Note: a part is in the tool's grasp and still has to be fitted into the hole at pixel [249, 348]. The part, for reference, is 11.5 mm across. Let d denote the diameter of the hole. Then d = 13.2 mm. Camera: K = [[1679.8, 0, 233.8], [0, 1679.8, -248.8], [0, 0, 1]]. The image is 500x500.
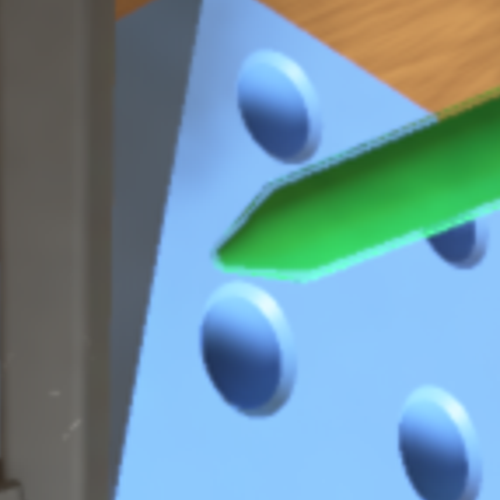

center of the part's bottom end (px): (218, 258)
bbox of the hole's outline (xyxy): [207, 292, 289, 406]
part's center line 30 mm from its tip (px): (435, 172)
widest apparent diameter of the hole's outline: 116 px
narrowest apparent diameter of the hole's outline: 77 px
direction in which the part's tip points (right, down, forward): [-0.78, 0.44, 0.45]
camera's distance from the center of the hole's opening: 21.2 cm
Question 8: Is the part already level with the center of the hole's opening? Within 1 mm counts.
no
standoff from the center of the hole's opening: 8 mm
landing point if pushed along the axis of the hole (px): (175, 276)
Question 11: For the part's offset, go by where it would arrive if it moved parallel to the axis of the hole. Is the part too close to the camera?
Yes.
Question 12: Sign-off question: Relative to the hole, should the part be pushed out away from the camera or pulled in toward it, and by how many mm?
Out away from the camera, 8 mm
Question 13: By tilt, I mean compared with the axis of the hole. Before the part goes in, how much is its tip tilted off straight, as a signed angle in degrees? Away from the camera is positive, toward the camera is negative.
-11°
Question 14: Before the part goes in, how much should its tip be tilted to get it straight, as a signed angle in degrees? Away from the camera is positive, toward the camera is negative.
+11°
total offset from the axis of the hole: 13 mm
